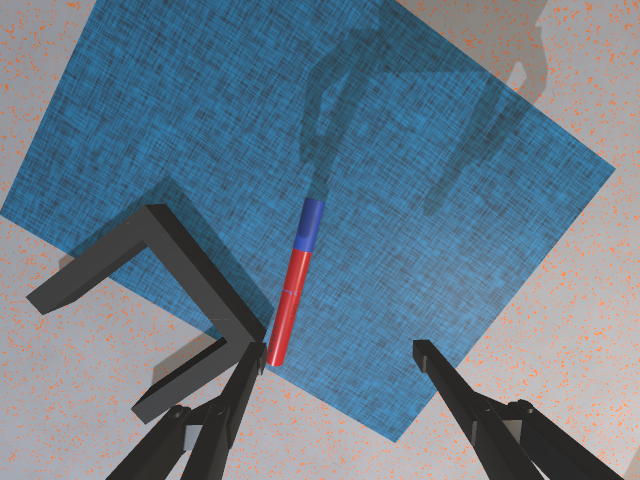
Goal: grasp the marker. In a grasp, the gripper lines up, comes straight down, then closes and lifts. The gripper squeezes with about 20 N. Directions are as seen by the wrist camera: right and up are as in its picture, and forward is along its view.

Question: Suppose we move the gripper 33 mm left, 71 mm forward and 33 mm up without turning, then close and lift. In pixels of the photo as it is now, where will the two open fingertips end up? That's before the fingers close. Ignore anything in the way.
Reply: (244, 272) and (341, 271)

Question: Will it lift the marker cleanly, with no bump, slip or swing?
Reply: Yes.

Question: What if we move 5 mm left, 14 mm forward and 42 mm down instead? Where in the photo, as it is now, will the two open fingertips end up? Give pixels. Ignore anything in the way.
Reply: (264, 410) and (396, 408)

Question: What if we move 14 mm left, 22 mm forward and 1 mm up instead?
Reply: (252, 333) and (377, 331)

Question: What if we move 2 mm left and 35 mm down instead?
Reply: (264, 415) and (409, 412)

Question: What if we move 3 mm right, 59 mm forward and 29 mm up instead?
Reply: (286, 280) and (389, 279)

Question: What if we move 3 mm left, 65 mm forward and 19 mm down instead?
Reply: (280, 340) and (379, 338)

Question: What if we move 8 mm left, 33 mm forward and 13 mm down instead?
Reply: (265, 349) and (382, 347)

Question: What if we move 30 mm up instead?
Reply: (267, 295) and (412, 293)
